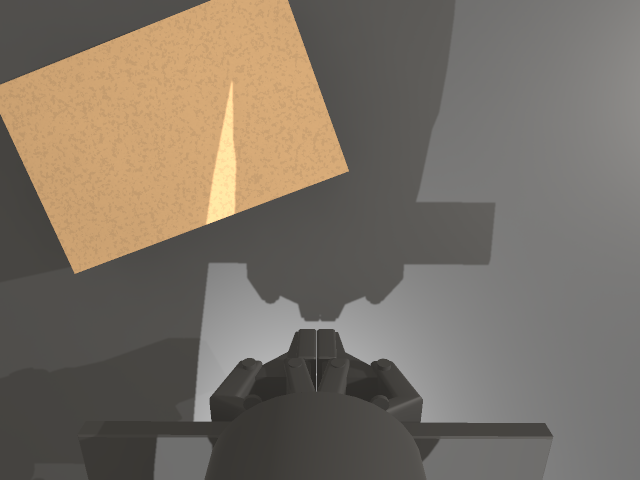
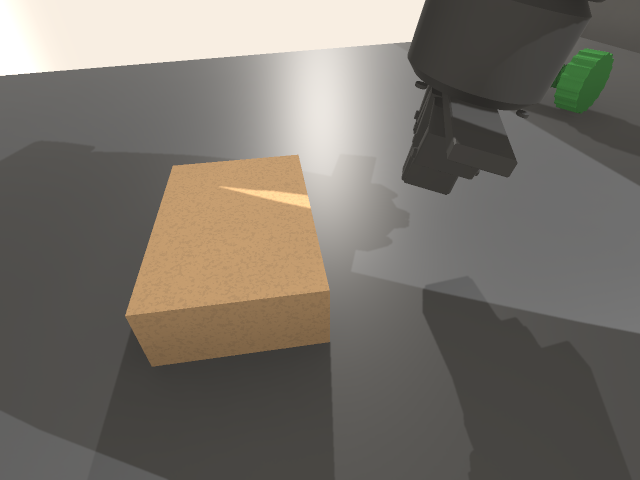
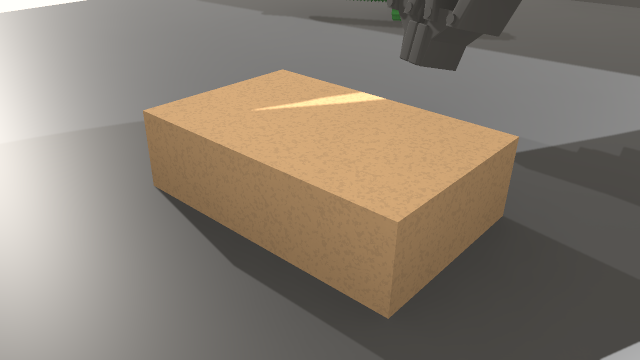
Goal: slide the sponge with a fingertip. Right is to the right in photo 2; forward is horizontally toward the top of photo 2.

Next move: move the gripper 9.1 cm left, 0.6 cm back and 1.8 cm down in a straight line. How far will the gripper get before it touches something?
About 5.1 cm
